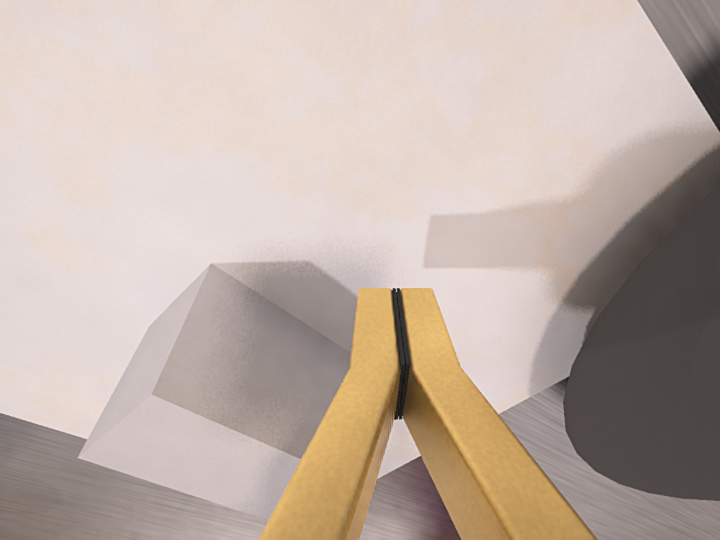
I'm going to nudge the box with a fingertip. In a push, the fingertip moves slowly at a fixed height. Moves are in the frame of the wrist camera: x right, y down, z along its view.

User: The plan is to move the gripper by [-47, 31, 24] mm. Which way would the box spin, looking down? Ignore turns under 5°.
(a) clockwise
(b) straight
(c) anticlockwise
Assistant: c

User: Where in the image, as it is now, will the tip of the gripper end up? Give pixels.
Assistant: [232, 408]

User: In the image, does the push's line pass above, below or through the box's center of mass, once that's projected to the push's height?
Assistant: Above it

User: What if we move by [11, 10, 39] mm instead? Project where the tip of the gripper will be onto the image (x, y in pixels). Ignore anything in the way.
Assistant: [415, 332]

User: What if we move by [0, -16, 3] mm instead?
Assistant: [392, 253]

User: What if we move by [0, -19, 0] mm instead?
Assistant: [393, 238]

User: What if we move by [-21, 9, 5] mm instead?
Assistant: [309, 350]

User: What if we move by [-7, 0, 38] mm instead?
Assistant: [363, 304]

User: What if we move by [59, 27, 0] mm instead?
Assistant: [631, 428]

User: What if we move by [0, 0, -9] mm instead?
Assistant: [396, 321]
